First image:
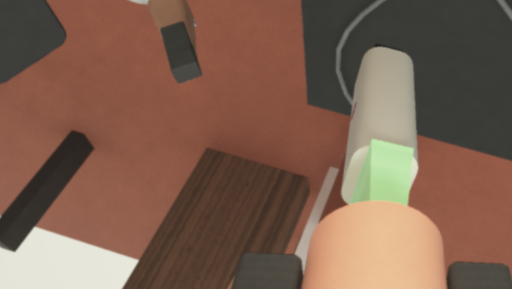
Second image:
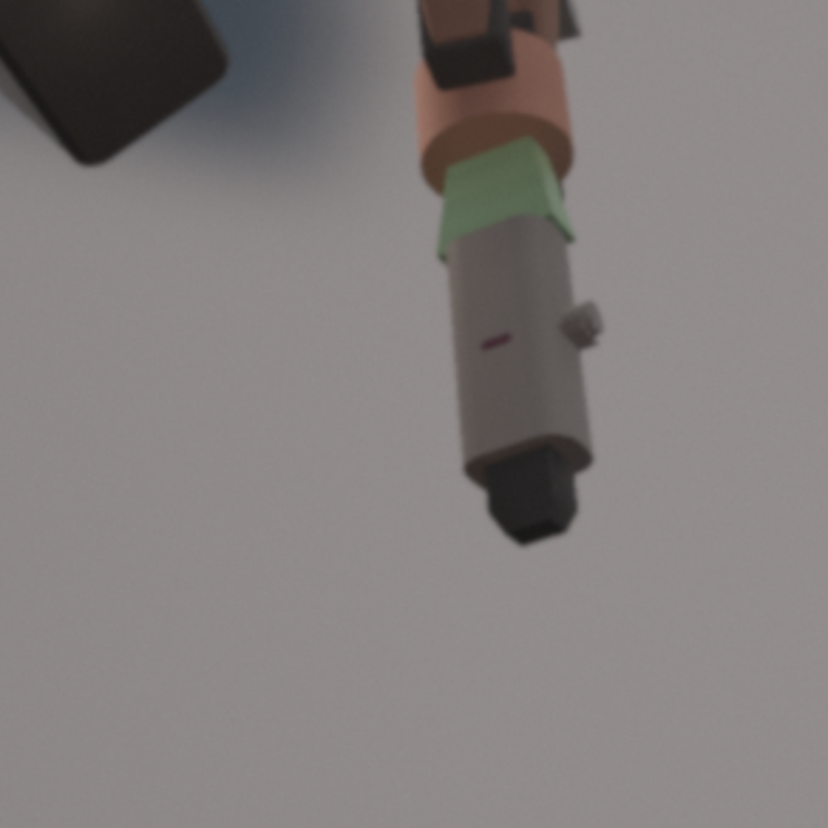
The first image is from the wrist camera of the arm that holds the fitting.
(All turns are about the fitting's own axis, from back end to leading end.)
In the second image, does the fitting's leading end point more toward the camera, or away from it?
toward
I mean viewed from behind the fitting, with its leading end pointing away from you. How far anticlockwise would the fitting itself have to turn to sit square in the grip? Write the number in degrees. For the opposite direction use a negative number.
13.3
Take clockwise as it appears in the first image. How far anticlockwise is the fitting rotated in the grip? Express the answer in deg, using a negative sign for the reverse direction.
-13.3
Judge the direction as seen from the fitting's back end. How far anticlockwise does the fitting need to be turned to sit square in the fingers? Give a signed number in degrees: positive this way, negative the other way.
13.3
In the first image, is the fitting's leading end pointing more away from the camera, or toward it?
away
